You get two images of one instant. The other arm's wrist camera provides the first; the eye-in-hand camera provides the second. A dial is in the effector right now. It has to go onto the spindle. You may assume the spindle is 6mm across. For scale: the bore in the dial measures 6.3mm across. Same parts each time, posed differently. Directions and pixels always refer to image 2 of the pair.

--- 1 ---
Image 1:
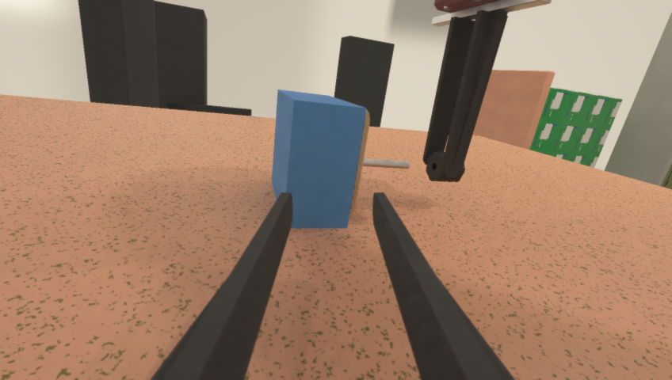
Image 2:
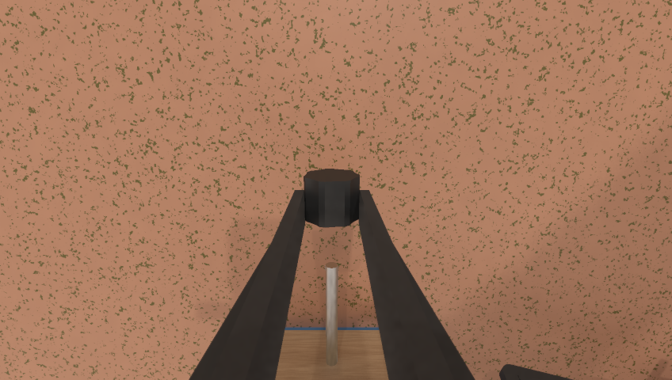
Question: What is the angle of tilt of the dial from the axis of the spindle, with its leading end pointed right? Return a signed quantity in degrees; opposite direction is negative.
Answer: 0

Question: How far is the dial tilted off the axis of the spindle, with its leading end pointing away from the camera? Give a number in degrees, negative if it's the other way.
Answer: 0

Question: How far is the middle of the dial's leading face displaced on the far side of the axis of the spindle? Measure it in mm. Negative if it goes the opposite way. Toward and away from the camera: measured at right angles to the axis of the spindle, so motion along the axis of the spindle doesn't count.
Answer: 0.0

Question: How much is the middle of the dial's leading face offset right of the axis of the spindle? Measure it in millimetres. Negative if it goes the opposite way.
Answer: 0.0

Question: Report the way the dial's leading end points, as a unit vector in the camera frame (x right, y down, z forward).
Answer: [0.00, 0.96, 0.28]

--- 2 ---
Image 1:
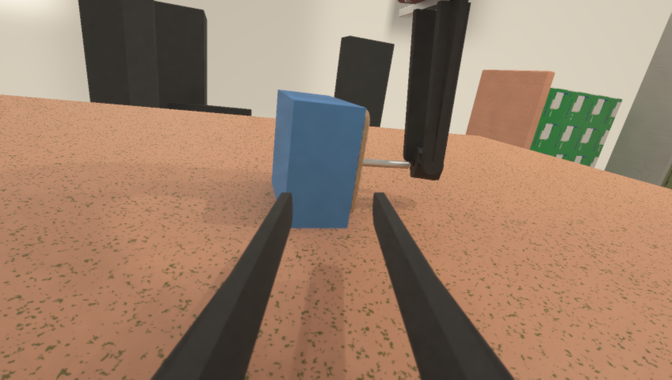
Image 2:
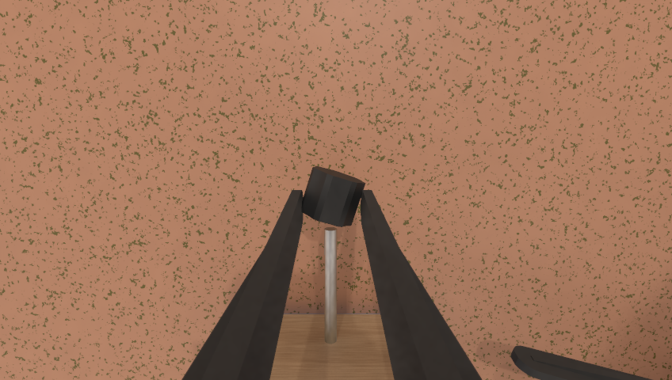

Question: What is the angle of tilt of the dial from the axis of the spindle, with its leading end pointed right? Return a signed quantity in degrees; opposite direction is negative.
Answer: -18

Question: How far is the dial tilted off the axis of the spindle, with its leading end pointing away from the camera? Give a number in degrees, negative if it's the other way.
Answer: 0

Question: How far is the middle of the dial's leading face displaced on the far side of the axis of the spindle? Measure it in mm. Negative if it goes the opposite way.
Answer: -1.8

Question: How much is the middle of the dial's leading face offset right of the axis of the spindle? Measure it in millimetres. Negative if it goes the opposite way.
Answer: -2.4

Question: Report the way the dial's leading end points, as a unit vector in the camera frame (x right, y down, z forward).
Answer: [-0.30, 0.94, 0.14]
